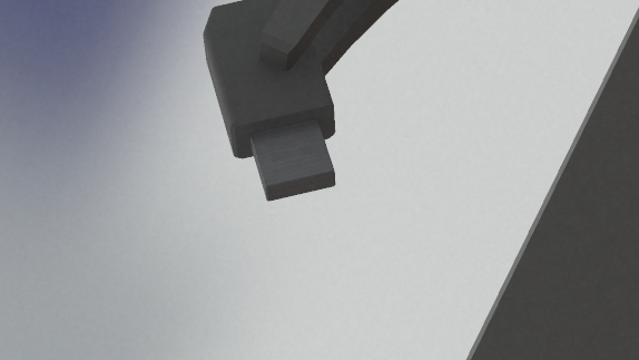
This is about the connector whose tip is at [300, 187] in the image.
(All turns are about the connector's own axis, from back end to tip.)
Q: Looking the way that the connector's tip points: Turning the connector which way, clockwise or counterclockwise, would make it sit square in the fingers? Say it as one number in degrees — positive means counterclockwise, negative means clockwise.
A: 10
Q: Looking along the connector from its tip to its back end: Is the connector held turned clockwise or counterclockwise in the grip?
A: counterclockwise
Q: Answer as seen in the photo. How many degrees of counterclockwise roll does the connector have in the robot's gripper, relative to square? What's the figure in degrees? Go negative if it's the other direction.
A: 10
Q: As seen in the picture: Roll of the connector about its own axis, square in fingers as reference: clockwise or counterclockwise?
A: counterclockwise
